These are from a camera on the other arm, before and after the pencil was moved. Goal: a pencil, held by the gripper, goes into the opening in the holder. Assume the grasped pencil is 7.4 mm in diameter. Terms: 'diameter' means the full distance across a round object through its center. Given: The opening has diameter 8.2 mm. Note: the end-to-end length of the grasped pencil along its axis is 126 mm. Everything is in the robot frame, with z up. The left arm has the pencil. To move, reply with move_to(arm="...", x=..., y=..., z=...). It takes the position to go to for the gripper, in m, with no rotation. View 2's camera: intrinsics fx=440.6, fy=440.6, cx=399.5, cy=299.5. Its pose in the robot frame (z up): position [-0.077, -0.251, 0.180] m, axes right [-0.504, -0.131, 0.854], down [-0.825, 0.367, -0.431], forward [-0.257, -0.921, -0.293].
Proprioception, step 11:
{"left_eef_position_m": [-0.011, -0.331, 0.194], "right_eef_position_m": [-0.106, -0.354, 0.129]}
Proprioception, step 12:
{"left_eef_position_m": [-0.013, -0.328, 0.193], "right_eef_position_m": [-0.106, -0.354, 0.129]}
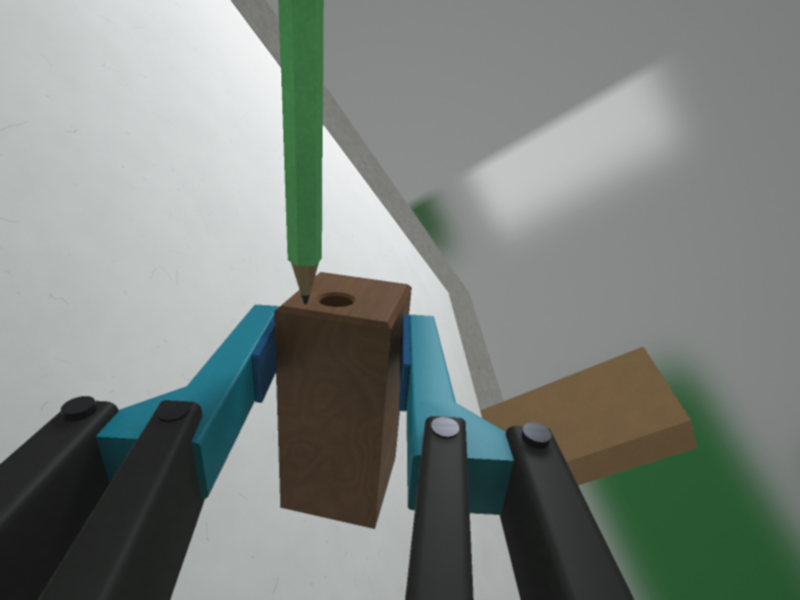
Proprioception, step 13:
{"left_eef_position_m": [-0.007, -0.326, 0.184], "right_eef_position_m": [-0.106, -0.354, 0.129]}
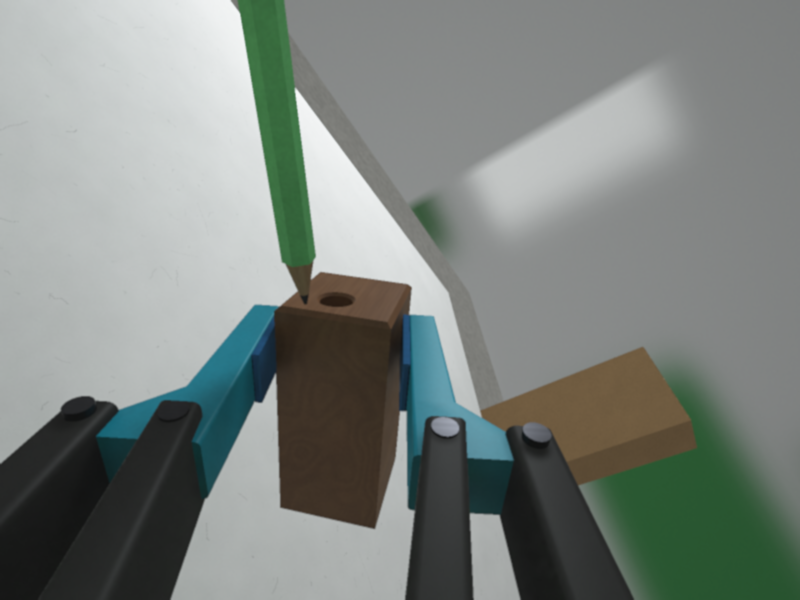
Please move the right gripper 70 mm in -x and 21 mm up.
move_to(arm="right", x=-0.176, y=-0.354, z=0.150)
